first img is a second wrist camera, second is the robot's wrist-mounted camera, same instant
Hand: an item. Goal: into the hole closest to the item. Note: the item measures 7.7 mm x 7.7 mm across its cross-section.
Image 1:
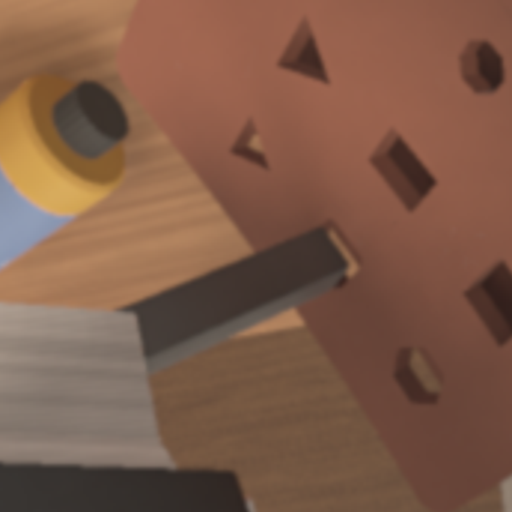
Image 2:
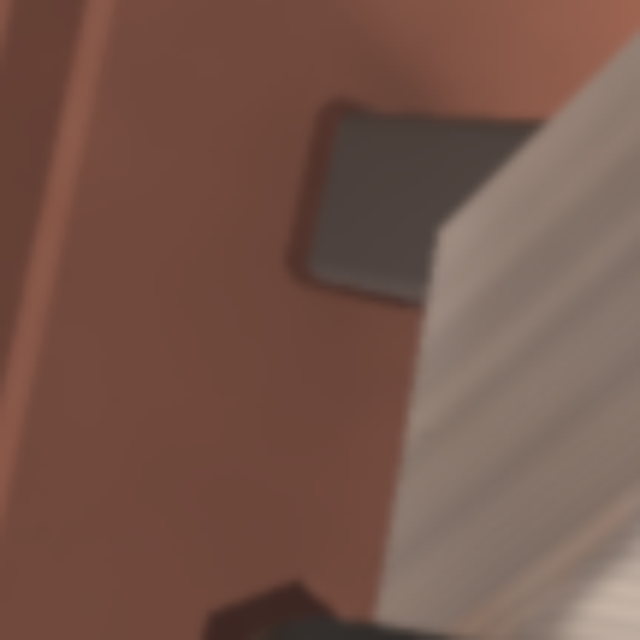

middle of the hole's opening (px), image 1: (333, 254)
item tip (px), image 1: (324, 259)
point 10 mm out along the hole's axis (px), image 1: (289, 273)
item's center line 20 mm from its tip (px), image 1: (230, 300)
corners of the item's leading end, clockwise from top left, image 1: (321, 224), (351, 265), (327, 293), (298, 253)
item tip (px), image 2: (403, 209)
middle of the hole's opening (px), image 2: (389, 207)
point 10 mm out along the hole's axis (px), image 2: (468, 216)
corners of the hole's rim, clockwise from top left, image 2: (320, 92), (496, 134), (456, 319), (279, 281)
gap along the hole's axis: 0.0022 m
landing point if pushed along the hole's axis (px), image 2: (387, 207)
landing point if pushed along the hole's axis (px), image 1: (333, 255)

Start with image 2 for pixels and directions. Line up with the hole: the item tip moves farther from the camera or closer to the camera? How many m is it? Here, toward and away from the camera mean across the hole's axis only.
0.0001 m farther

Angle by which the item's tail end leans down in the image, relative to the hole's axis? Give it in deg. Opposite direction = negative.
0

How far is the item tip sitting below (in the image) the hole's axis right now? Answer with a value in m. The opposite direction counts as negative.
0.0000
